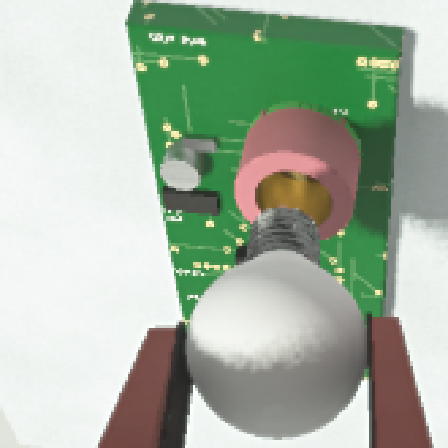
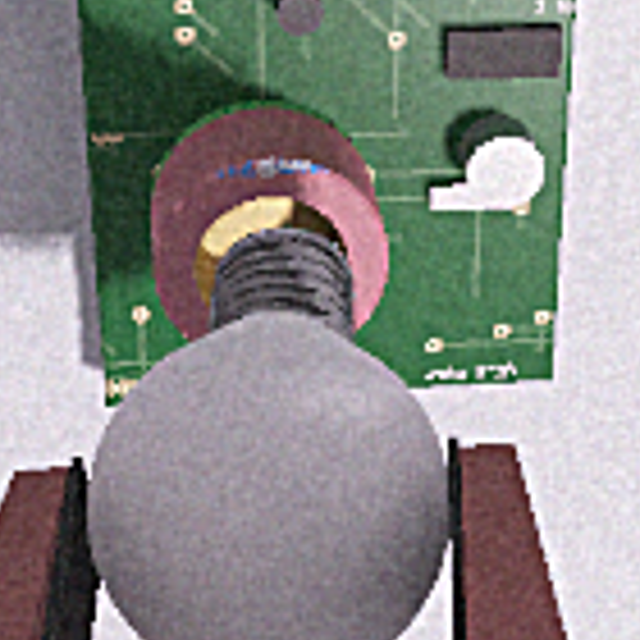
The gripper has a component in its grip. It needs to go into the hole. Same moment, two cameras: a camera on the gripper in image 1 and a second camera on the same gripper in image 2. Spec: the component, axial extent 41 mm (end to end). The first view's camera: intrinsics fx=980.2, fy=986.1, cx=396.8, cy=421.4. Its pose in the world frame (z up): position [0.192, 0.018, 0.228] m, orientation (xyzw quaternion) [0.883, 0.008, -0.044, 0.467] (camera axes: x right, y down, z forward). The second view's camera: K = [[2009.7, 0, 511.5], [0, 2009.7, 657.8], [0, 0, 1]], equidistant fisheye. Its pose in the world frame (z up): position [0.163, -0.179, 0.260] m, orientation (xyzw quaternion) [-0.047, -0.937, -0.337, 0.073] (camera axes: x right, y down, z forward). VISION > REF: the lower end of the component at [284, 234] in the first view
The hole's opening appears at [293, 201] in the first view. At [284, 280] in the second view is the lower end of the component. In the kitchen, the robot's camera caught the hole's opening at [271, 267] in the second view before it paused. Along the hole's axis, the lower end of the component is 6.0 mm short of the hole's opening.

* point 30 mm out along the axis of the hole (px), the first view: [265, 340]
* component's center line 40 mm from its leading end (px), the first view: [274, 410]
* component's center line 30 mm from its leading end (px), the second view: [268, 532]
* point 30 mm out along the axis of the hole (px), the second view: [300, 457]
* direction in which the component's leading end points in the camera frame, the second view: [-0.04, -0.74, 0.67]
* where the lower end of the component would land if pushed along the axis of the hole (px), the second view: [279, 247]
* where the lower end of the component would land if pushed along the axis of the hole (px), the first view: [289, 209]

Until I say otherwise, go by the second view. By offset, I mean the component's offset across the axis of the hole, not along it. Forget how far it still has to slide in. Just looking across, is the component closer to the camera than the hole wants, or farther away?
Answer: closer

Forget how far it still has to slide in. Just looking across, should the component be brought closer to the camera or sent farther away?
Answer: farther away

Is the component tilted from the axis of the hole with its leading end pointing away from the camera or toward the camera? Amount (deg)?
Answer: toward, 7.8 degrees

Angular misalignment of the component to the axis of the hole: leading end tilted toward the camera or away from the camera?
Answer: toward

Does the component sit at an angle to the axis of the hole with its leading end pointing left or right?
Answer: right

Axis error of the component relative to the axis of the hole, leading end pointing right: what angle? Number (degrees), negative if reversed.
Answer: 7.7

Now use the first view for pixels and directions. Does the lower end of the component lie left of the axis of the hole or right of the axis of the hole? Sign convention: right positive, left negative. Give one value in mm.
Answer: -0.4
